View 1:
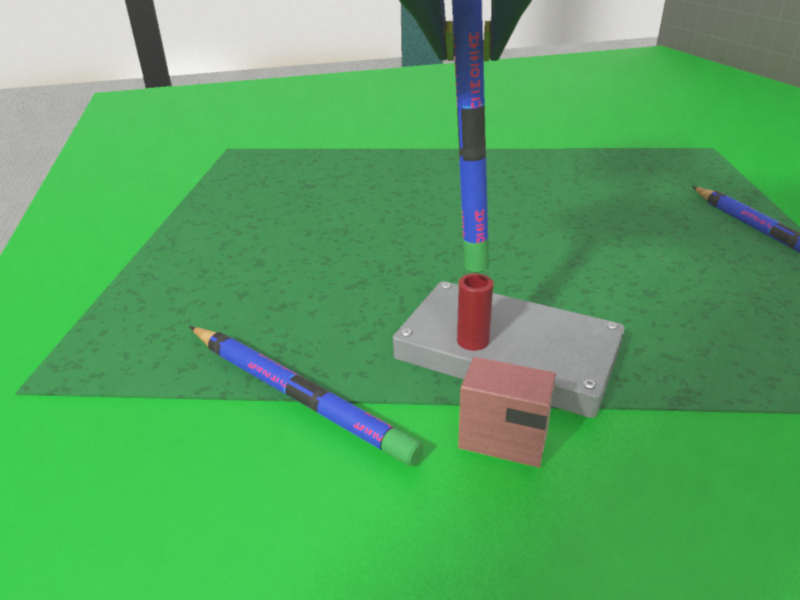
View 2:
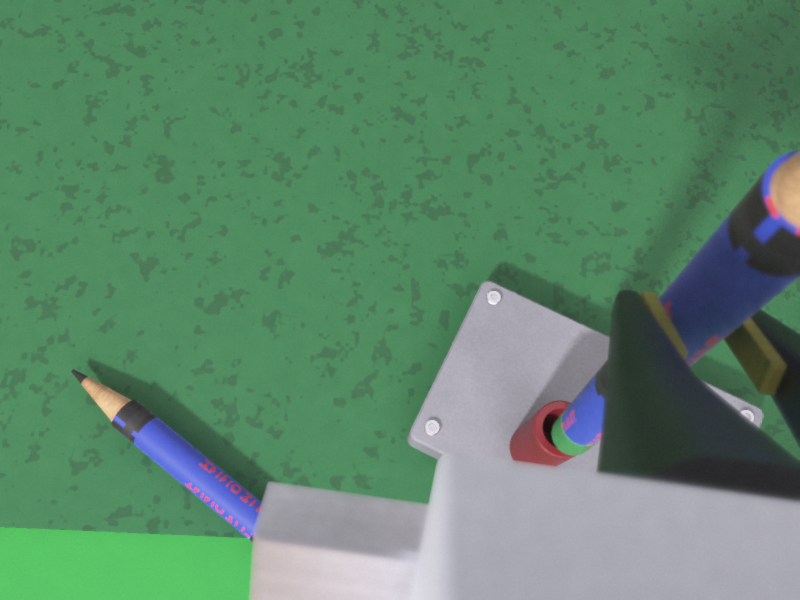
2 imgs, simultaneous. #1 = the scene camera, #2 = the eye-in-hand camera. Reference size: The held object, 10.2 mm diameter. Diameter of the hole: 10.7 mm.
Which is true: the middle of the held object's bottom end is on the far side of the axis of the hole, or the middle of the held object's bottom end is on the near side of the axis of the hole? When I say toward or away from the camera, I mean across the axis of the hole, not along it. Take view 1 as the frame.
near side
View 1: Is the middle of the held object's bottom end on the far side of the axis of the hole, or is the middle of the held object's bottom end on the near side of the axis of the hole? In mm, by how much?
near side, 3.3 mm
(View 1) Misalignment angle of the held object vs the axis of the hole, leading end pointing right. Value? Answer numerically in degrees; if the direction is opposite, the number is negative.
4
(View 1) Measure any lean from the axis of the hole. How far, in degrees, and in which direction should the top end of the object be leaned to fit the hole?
4° to the right
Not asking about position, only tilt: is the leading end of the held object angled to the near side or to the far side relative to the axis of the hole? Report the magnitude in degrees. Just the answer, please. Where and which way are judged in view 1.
near side, 1 degree
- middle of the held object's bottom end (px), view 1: (476, 268)
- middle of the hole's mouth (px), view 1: (476, 281)
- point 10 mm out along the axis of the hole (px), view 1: (477, 261)
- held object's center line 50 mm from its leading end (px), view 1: (472, 153)
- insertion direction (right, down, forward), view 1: [0.02, 0.84, 0.54]
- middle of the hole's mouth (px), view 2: (562, 428)
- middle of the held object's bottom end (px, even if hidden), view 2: (571, 435)
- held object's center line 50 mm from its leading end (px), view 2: (624, 383)
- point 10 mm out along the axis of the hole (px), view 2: (573, 421)
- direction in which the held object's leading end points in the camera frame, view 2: [0.02, 0.36, 0.93]
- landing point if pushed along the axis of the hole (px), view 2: (562, 441)
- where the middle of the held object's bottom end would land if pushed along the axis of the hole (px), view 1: (475, 285)
